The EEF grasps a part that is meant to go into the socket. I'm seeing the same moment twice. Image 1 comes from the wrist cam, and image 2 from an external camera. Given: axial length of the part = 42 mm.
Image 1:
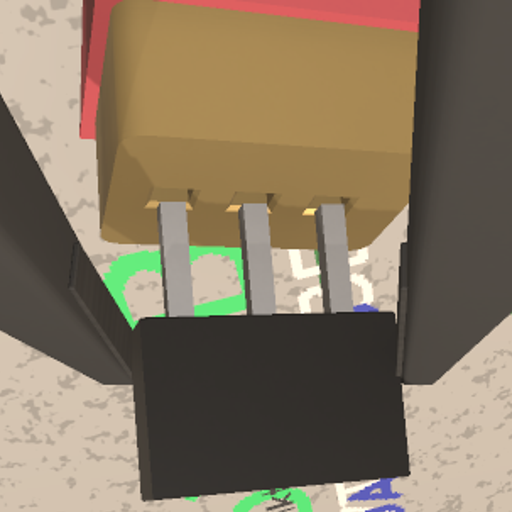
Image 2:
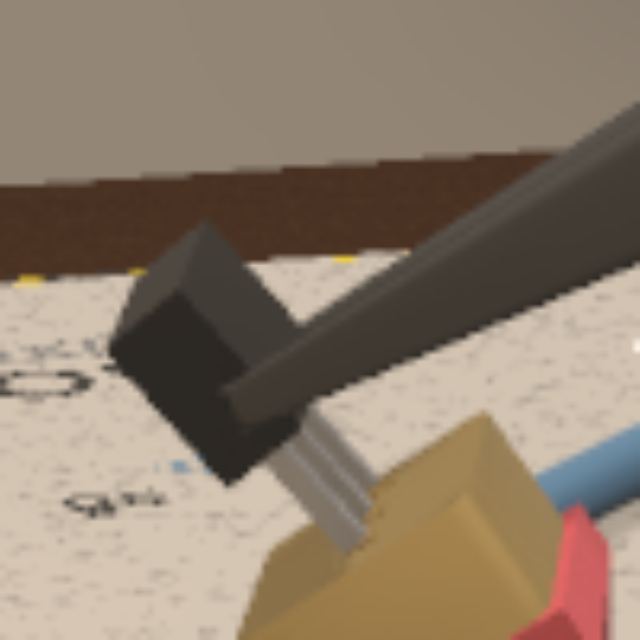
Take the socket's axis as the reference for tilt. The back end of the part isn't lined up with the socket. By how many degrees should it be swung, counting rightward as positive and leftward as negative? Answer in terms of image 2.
+6°

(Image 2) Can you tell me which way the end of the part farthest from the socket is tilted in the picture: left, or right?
Left

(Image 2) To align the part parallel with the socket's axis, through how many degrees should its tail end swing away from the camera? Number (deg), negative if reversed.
0

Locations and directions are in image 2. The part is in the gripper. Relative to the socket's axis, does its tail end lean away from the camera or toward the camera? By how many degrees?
0 degrees

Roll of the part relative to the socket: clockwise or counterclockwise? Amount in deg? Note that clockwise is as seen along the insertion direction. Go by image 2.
0 degrees

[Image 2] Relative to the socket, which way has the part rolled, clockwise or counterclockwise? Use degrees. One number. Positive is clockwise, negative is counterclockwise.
0

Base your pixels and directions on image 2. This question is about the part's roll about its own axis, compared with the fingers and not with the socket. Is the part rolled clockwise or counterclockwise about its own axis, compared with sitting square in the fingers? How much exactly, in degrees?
21 degrees clockwise
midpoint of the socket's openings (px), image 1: (253, 202)
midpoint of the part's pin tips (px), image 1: (252, 206)
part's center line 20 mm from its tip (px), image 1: (263, 340)
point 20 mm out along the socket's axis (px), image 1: (264, 332)
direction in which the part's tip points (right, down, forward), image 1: [-0.09, -0.99, 0.08]
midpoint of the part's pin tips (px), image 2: (362, 514)
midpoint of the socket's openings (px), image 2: (364, 519)
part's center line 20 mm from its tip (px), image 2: (264, 404)
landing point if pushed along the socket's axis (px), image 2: (365, 519)
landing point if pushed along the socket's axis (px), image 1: (252, 202)
